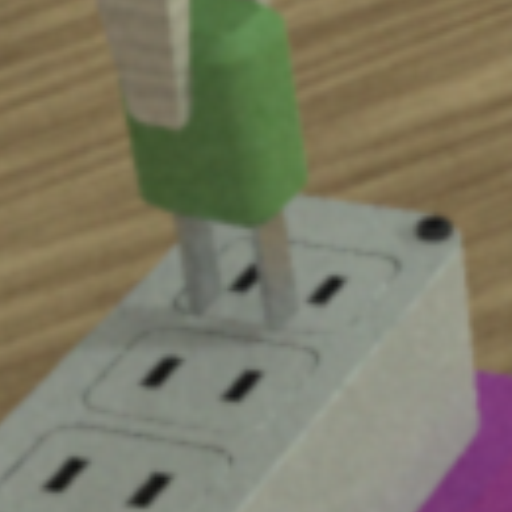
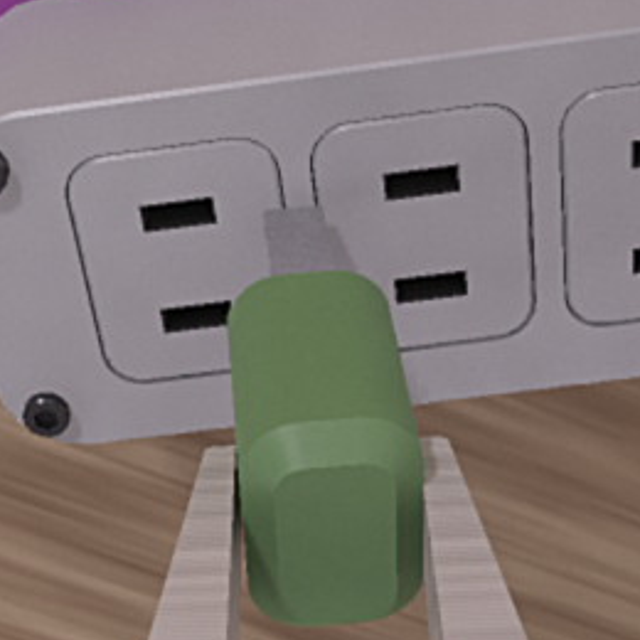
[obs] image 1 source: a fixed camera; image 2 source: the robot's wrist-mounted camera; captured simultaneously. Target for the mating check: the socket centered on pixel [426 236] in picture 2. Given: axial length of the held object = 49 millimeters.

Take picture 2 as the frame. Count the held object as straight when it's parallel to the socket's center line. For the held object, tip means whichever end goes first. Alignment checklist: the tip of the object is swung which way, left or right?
left
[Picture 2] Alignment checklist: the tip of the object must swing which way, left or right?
right
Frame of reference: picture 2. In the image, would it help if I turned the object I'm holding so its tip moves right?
Yes
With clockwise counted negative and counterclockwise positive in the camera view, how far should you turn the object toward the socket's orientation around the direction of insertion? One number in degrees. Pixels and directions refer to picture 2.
+4.6°
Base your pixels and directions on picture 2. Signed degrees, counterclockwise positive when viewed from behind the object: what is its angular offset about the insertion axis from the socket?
-4.6
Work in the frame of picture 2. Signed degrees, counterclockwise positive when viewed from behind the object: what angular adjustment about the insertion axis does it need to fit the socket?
+4.6
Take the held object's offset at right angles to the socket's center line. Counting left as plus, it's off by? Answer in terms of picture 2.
14.4 mm
